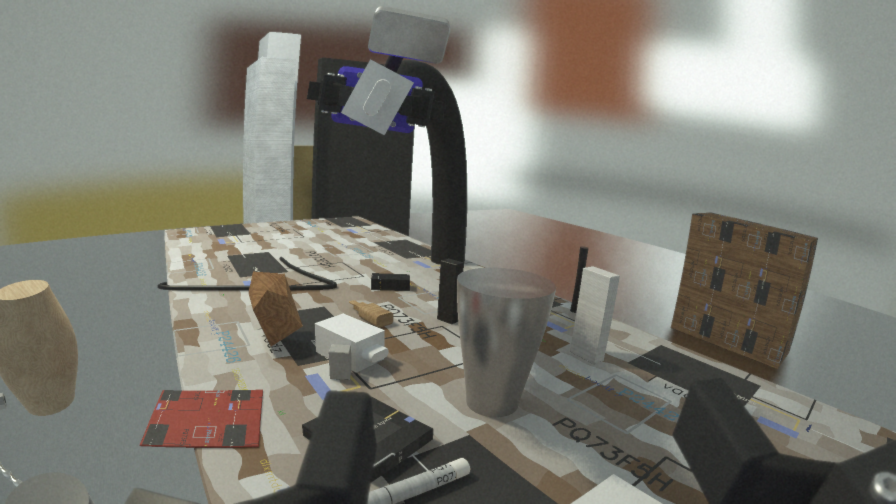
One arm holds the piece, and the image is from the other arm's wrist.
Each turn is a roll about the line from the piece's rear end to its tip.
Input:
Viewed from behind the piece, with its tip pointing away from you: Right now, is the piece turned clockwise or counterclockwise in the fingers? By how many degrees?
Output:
counterclockwise, 19 degrees

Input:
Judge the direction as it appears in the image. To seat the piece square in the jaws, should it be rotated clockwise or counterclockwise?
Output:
counterclockwise

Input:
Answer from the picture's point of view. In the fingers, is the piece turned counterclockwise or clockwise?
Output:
clockwise

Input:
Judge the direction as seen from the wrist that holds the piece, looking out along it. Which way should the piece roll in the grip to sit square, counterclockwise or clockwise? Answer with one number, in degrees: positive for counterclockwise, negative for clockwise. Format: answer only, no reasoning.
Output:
-19
